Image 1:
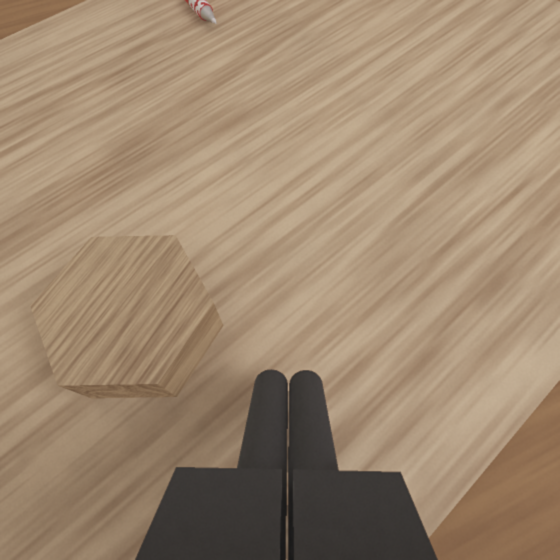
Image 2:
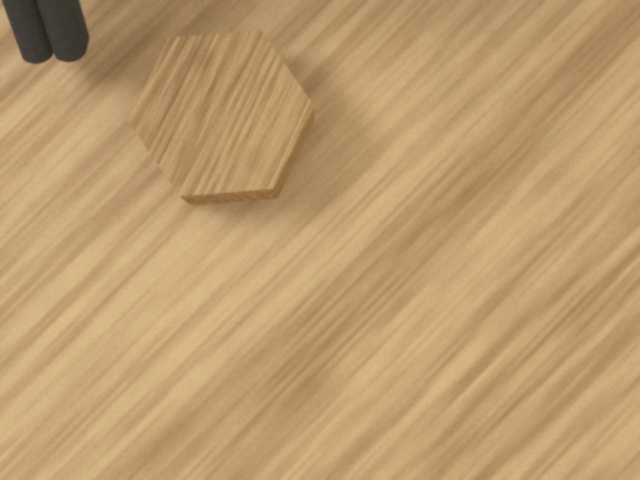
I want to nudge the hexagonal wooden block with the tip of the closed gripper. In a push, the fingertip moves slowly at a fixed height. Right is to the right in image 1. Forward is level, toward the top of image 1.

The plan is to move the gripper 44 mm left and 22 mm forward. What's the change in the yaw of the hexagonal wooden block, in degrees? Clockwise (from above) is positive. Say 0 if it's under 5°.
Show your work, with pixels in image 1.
The push goes from [288, 394] to [169, 333].
In image 1, it goes mostly left.
The center of mass is at [133, 316]. Projected to the push's height, it's at [130, 313].
The push's line passes through the center of mass.
Pushing left, through the center of mass, slides it with almost no turn.
Answer: 0

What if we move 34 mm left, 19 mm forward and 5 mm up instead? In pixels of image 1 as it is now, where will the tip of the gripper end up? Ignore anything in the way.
[191, 336]
